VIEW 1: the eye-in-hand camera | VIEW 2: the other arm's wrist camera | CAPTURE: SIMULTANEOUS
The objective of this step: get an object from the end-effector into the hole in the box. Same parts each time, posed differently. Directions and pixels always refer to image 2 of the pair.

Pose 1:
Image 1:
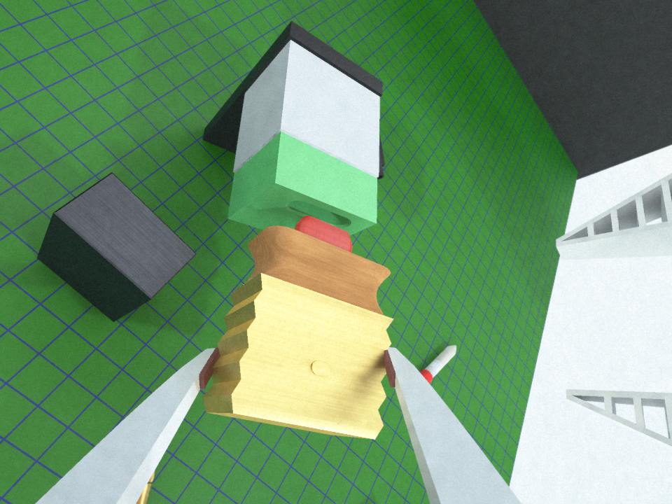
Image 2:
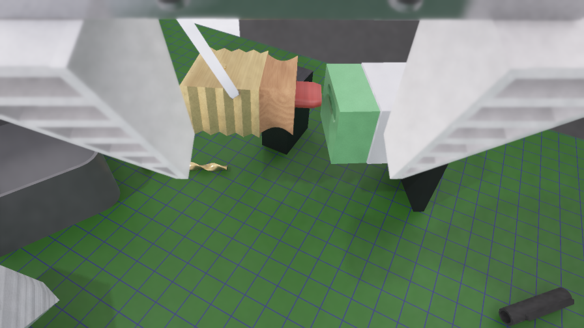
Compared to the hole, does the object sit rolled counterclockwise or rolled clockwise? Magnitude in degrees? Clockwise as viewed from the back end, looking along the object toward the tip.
counterclockwise, 7°

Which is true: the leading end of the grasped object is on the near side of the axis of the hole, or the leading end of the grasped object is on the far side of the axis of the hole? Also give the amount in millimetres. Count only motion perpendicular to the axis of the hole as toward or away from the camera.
near side, 4 mm

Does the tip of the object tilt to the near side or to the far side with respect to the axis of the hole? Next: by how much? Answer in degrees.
near side, 6°

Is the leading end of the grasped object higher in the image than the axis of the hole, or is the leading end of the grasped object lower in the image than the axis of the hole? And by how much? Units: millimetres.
higher, 5 mm

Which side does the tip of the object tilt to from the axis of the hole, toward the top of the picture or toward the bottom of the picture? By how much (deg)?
down, 4°
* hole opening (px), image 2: (331, 102)

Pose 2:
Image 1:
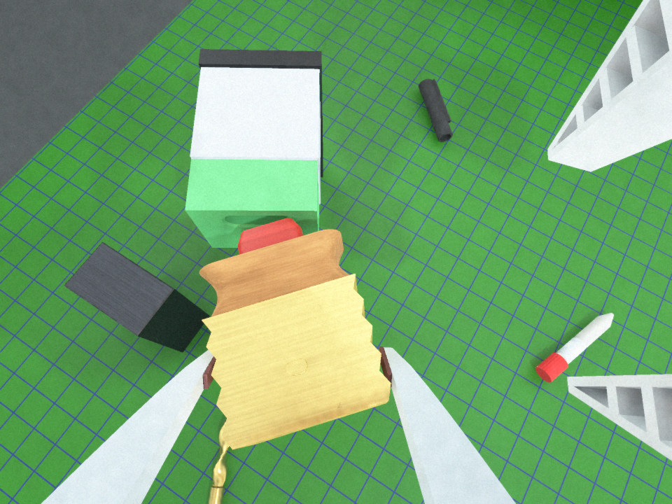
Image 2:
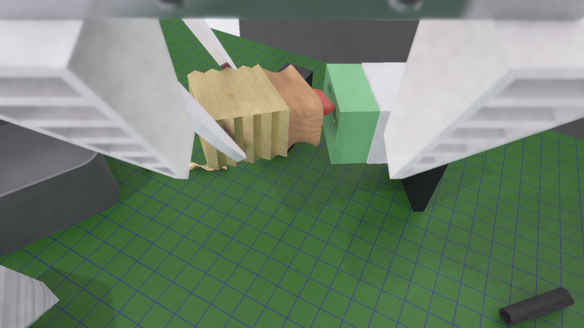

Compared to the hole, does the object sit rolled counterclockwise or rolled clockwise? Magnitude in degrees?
counterclockwise, 6°

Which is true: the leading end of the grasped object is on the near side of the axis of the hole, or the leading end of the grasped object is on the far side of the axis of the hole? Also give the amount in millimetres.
near side, 5 mm

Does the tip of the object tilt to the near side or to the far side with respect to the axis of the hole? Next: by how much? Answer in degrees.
far side, 15°

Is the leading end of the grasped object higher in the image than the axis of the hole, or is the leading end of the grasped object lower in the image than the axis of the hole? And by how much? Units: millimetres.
higher, 1 mm

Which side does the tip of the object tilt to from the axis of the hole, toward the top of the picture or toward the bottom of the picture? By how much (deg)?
up, 7°
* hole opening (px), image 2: (331, 102)

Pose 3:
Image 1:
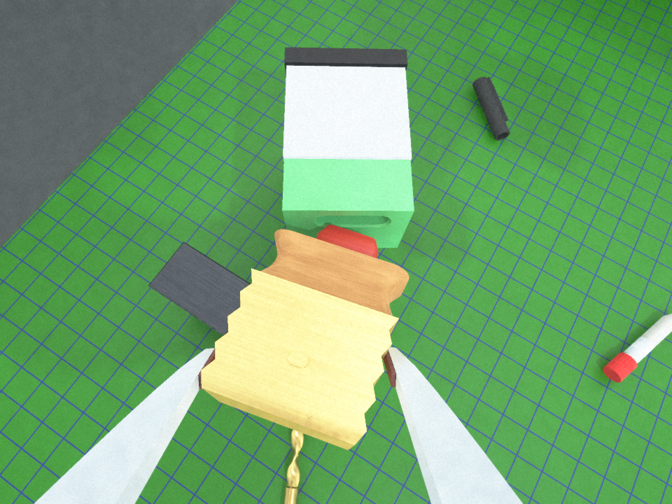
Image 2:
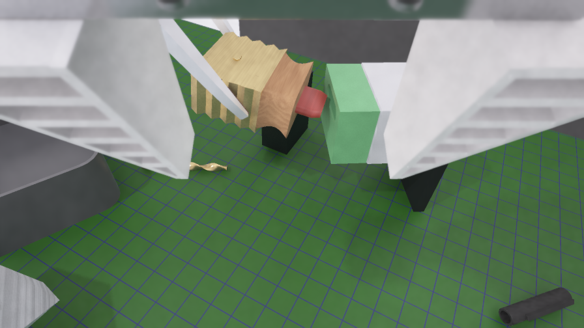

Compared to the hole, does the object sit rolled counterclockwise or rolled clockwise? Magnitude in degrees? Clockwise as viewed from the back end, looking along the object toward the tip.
0°

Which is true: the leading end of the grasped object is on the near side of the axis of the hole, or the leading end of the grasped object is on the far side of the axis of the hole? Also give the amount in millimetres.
far side, 2 mm

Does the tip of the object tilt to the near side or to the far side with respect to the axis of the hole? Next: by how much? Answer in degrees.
near side, 11°

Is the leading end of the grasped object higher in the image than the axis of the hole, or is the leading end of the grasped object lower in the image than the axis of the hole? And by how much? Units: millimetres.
lower, 2 mm

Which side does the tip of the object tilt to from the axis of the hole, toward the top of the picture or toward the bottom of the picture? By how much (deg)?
down, 19°
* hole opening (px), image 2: (331, 102)

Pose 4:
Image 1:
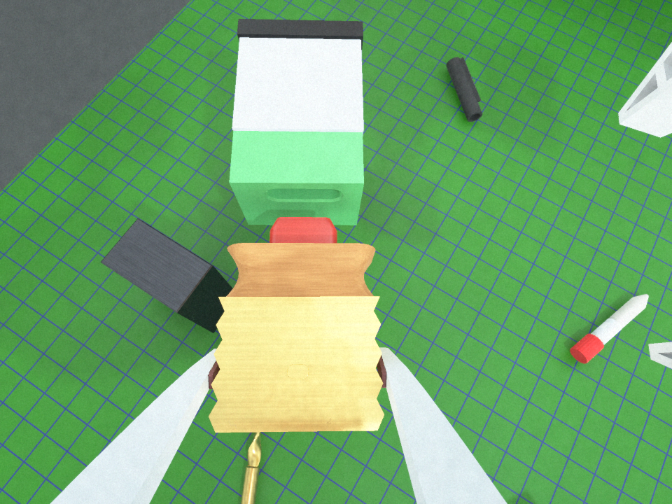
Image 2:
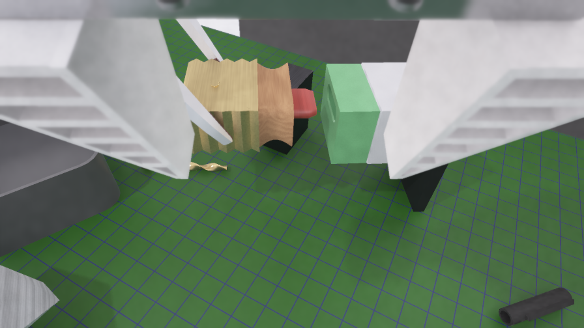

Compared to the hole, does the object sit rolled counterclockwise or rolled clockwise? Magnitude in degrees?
0°

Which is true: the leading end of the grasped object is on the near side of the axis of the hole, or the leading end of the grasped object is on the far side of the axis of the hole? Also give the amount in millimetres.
0 mm

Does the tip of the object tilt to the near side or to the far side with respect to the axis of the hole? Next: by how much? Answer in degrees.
0°

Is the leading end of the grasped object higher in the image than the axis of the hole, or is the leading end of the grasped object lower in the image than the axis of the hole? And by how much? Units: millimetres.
0 mm

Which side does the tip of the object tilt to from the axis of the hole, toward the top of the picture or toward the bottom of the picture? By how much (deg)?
0°
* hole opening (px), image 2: (331, 102)

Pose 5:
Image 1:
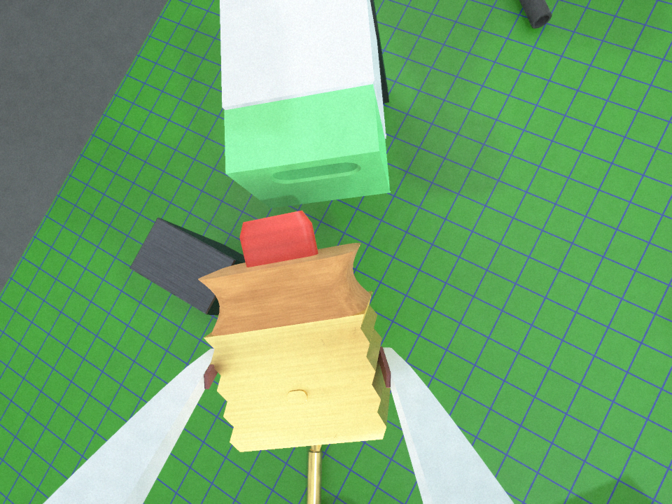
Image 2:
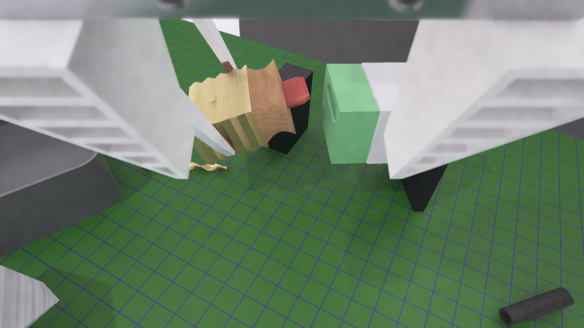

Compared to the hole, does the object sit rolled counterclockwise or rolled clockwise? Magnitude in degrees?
counterclockwise, 1°

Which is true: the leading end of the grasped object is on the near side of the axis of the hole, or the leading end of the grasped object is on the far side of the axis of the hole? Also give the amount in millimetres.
far side, 13 mm

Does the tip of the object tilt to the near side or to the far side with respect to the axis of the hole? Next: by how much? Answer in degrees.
near side, 7°

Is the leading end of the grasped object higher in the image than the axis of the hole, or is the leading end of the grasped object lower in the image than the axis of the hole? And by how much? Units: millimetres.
higher, 10 mm

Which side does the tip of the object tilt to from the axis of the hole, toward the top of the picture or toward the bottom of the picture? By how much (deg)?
up, 17°
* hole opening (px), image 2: (331, 102)

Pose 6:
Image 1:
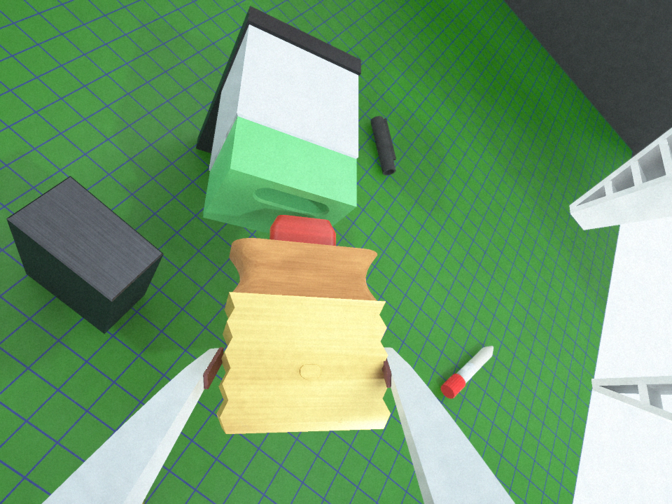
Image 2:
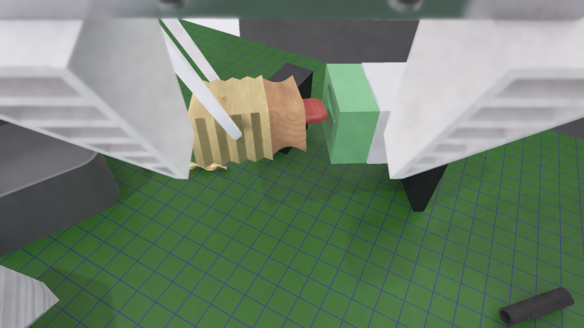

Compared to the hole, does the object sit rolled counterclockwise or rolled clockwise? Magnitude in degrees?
counterclockwise, 12°

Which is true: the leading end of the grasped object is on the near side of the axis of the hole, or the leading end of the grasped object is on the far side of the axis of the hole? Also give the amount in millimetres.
near side, 4 mm

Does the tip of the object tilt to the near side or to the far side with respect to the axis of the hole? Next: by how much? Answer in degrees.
far side, 1°

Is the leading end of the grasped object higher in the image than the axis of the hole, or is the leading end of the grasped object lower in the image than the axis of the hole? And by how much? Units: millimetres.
lower, 4 mm

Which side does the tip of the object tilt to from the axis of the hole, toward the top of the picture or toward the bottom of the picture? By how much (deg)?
up, 5°
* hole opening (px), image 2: (331, 102)
